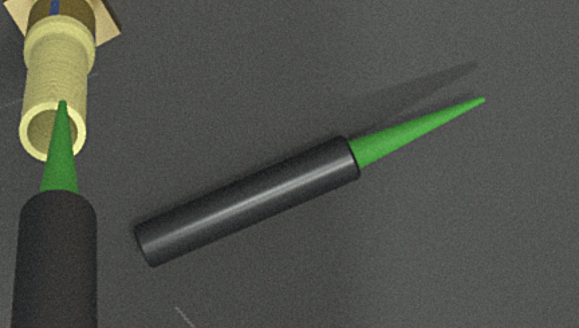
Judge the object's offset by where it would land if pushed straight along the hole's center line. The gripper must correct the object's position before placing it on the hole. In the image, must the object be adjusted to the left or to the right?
To the left

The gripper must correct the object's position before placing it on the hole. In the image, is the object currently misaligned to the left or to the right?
To the right

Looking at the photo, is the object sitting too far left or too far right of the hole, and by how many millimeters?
Too far right, 2 mm

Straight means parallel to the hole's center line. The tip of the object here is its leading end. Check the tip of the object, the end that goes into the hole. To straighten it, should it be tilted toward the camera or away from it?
Away from it

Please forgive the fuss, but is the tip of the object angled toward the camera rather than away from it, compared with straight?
Yes

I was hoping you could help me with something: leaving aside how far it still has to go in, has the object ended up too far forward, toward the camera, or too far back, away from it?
forward
